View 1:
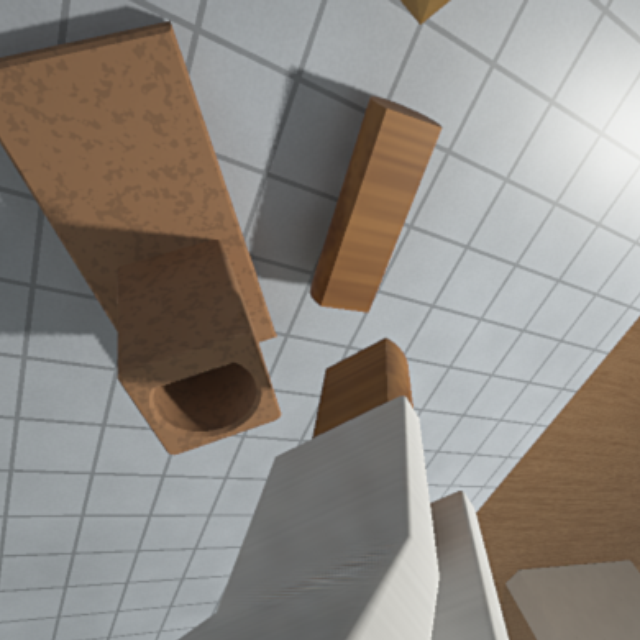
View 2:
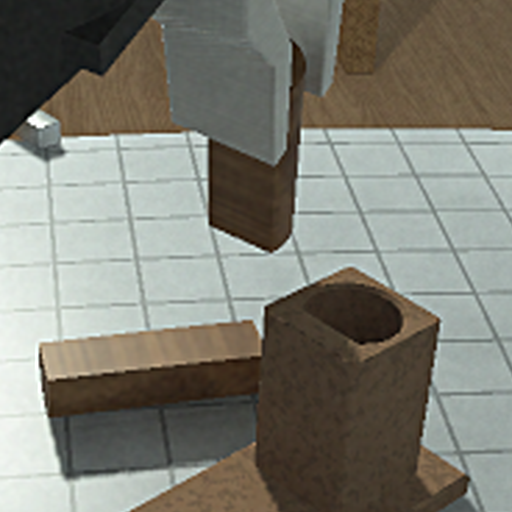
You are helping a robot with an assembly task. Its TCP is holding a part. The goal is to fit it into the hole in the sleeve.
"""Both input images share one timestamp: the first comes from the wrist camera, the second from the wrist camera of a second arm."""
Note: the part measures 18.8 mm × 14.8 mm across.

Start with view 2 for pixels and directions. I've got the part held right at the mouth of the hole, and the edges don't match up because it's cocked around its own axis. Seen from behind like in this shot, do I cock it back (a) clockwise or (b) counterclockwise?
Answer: a
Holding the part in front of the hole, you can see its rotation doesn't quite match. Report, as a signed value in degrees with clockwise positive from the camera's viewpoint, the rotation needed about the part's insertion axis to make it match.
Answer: +19 degrees
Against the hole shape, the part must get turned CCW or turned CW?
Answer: CW
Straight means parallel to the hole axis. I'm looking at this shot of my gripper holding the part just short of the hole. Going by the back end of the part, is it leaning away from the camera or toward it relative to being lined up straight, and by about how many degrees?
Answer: Toward the camera, 25°
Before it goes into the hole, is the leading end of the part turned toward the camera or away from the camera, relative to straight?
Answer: away
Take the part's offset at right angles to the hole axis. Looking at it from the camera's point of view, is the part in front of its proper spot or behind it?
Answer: behind
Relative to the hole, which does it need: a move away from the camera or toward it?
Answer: toward
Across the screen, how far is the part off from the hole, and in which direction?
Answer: 23.2 mm to the left
